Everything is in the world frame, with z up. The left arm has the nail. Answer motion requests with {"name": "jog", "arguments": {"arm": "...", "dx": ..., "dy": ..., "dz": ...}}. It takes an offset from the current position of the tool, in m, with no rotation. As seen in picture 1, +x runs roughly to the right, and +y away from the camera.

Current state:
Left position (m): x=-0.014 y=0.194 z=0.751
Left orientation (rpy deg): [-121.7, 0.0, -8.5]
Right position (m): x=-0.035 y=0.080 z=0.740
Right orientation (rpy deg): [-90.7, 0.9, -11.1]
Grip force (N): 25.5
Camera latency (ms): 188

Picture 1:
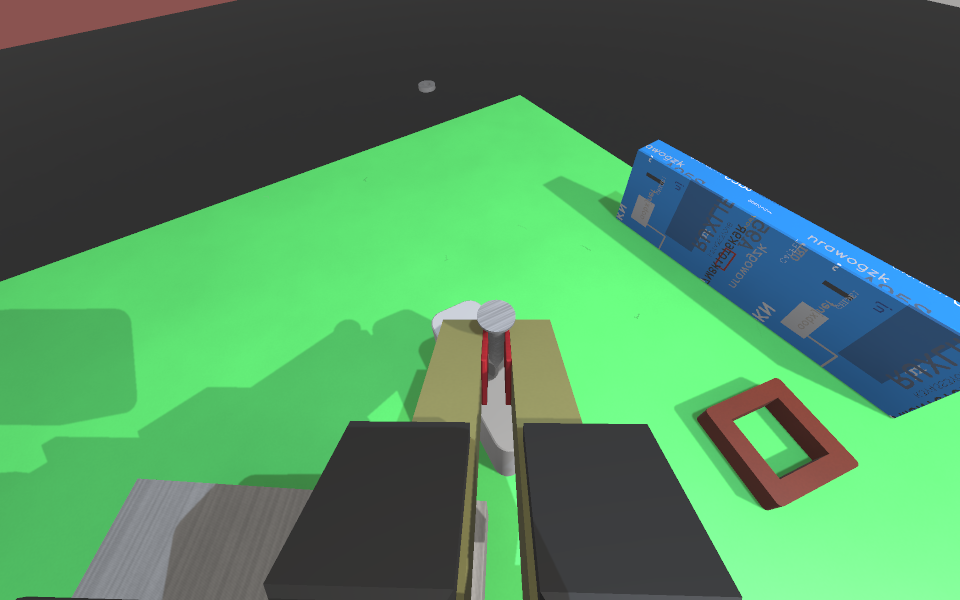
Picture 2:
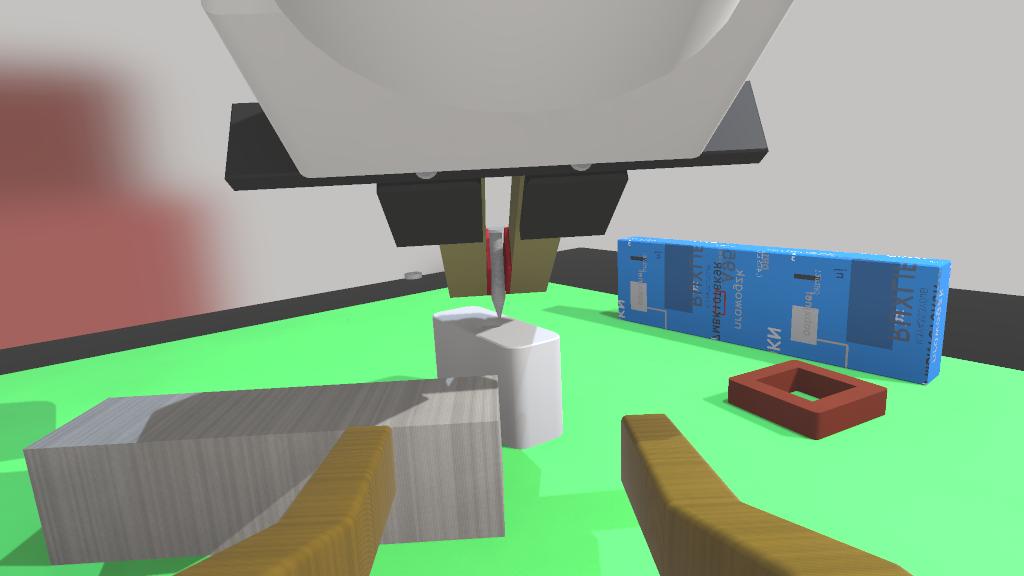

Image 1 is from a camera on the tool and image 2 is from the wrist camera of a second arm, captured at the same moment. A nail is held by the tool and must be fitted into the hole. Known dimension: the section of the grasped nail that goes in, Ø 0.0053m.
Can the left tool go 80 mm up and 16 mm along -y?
{"name": "jog", "arguments": {"arm": "left", "dx": 0.000, "dy": -0.016, "dz": 0.080}}
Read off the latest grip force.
25.5 N
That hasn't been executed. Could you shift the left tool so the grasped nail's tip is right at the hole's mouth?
{"name": "jog", "arguments": {"arm": "left", "dx": -0.004, "dy": 0.001, "dz": -0.002}}
